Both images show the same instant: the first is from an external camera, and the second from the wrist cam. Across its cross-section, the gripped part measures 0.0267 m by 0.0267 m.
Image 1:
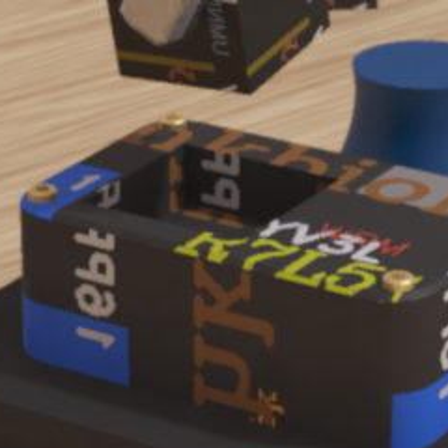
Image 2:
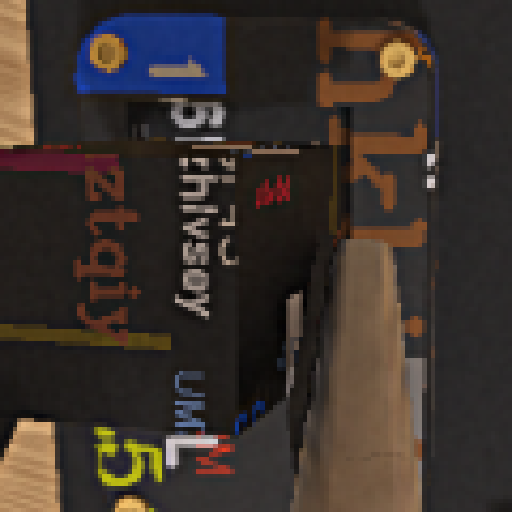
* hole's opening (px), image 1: (211, 190)
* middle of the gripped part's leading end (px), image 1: (225, 51)
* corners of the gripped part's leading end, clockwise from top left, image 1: (119, 77), (201, 10), (330, 26), (251, 96)
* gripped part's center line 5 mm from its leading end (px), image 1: (221, 25)
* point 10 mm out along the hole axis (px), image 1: (211, 136)
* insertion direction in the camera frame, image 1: [0.02, 0.88, 0.47]
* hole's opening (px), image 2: (241, 215)
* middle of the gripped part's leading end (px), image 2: (241, 245)
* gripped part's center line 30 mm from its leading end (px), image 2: (138, 281)
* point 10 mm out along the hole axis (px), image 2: (228, 227)
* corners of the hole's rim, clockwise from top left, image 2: (125, 101), (351, 106), (352, 324), (136, 320)
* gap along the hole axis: 24.0 mm
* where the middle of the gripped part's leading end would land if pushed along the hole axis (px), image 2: (272, 215)
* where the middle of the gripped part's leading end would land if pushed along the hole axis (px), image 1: (224, 182)
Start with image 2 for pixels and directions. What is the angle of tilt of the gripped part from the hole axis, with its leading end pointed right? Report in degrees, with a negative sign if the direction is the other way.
10
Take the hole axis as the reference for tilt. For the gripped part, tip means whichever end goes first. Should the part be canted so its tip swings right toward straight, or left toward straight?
Left
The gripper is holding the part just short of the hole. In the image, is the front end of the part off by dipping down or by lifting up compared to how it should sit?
down
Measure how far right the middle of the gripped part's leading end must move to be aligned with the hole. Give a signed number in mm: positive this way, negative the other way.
-4.6
